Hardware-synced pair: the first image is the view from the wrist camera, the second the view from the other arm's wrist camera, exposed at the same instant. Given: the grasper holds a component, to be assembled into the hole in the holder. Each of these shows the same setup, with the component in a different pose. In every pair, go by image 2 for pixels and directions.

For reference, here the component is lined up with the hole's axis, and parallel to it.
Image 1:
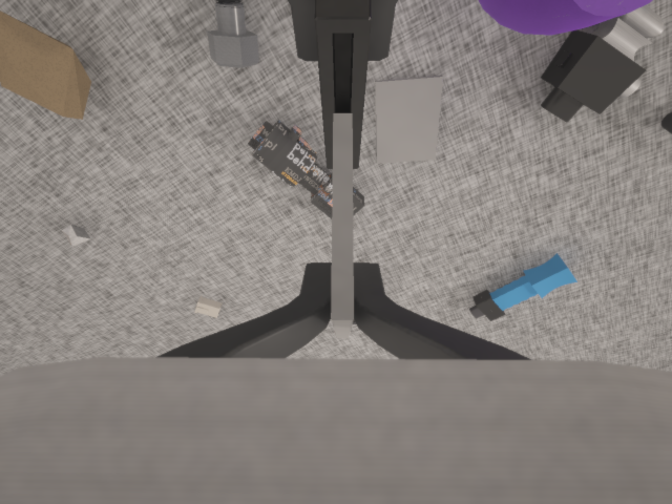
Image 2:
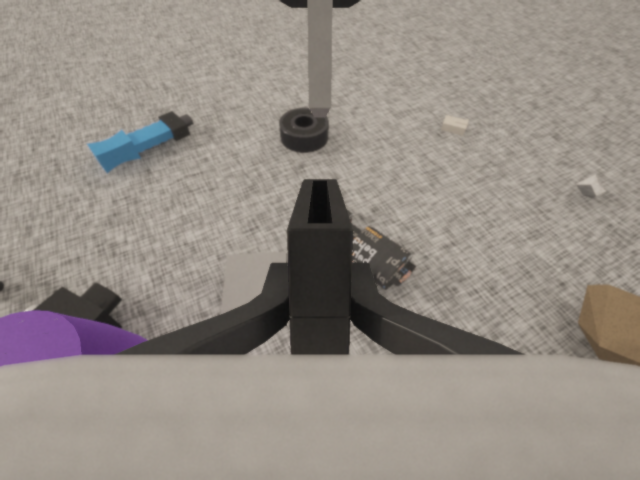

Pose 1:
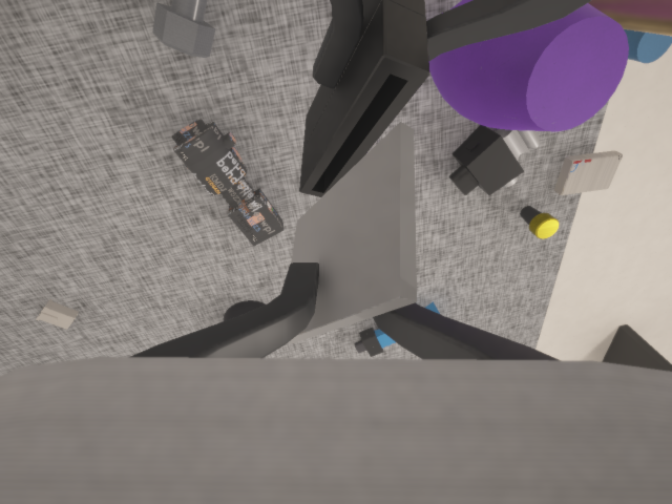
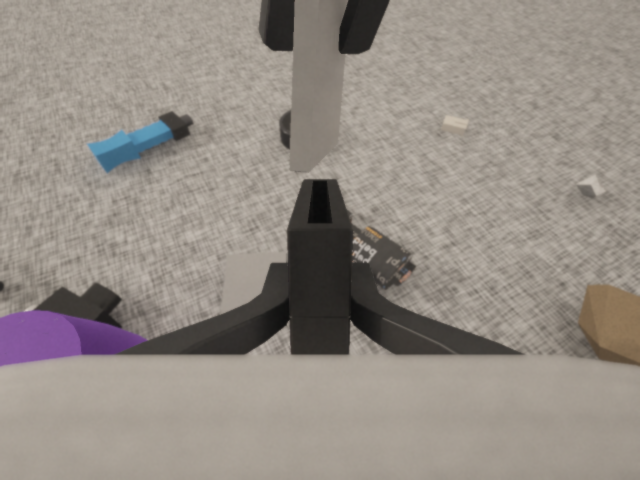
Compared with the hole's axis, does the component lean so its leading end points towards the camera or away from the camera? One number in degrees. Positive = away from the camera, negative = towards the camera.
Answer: 3.6
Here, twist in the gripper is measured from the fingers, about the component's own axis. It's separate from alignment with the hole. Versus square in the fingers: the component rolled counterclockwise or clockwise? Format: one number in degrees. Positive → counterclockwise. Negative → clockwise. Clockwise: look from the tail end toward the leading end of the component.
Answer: -31.7
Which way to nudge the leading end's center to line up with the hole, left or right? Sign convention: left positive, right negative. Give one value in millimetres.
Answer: 0.1
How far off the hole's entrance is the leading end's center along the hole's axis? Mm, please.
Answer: 10.7 mm
